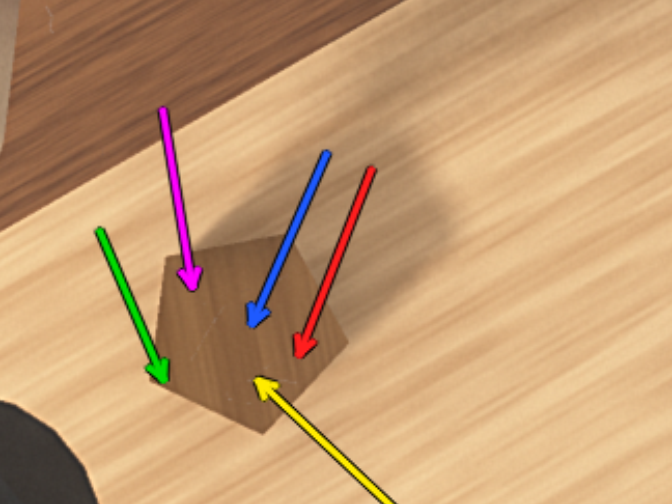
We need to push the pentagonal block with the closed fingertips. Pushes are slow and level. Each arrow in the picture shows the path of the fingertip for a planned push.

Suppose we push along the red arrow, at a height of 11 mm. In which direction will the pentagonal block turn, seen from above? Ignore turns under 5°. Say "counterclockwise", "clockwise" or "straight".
clockwise
